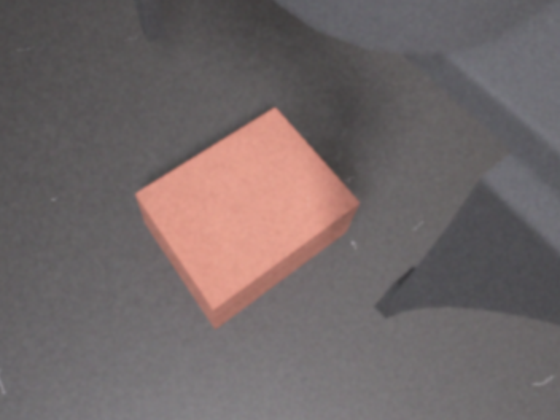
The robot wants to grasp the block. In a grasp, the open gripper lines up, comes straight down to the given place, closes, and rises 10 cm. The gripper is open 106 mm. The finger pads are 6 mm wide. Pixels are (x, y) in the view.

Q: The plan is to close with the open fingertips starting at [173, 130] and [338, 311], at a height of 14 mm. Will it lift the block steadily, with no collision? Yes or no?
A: Yes
